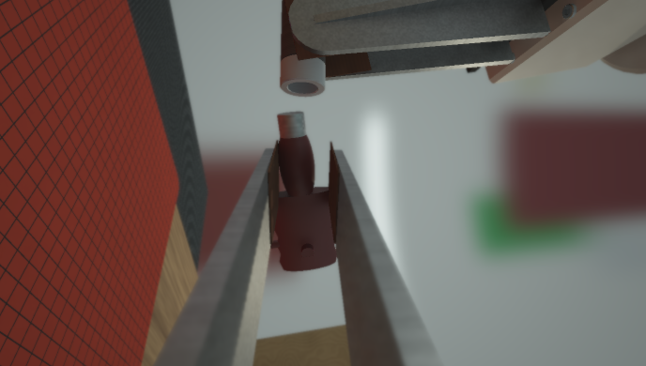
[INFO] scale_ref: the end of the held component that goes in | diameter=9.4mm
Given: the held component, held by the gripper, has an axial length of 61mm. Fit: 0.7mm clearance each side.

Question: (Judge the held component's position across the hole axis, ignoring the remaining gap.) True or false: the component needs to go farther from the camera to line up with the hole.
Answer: True
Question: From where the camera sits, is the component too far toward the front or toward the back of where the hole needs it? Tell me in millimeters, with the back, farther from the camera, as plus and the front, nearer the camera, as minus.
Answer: -2.8 mm
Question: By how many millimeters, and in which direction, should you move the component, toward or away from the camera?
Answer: 2.8 mm away from the camera
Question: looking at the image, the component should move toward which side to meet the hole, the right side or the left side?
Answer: the right side
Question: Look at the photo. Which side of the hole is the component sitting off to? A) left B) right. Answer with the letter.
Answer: A
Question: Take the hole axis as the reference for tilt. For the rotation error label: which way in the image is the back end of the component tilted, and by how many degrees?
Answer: Right, 8°
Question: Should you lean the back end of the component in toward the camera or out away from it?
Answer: toward
